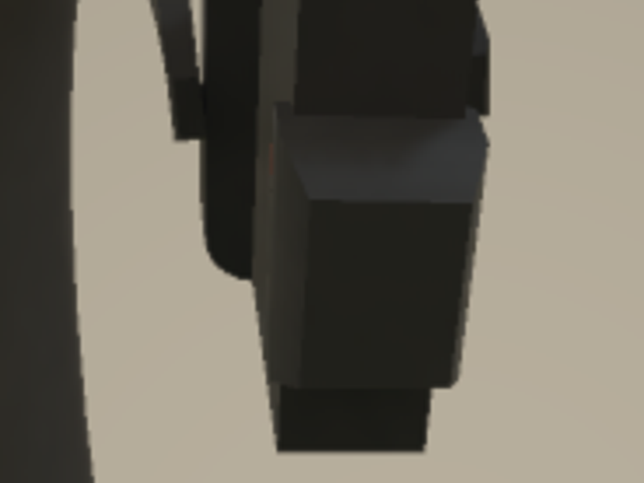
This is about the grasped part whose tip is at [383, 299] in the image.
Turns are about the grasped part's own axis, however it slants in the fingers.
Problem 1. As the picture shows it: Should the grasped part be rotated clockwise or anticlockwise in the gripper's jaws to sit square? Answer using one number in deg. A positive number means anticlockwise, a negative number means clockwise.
7
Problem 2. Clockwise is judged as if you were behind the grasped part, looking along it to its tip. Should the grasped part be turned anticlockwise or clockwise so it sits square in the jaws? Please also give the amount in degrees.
clockwise, 7°
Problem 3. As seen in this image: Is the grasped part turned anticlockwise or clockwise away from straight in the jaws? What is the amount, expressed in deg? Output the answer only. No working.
clockwise, 7°
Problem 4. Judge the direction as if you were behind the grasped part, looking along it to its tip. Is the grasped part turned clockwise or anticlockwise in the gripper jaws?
anticlockwise
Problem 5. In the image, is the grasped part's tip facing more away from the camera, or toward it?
toward
